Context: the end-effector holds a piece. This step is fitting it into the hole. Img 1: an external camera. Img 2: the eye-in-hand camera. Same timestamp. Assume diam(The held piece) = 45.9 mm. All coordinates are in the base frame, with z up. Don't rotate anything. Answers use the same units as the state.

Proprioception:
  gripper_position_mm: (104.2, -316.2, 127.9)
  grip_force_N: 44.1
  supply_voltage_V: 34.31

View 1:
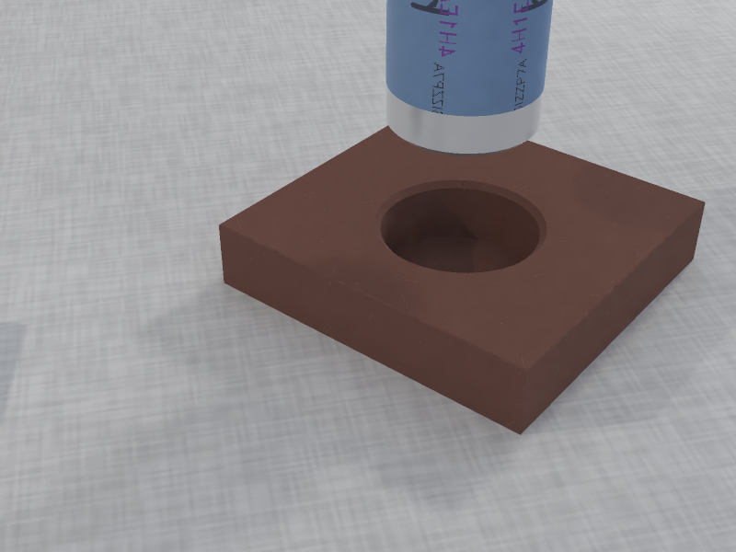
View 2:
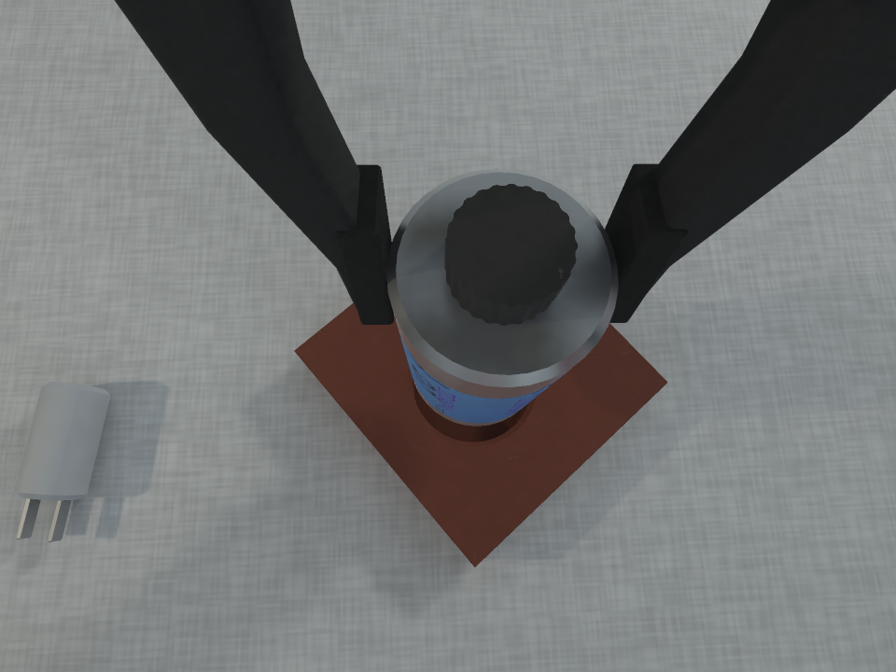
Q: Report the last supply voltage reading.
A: 34.31 V
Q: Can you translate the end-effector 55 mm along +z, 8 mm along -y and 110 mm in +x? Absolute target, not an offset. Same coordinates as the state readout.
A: (214.2, -324.2, 182.9)
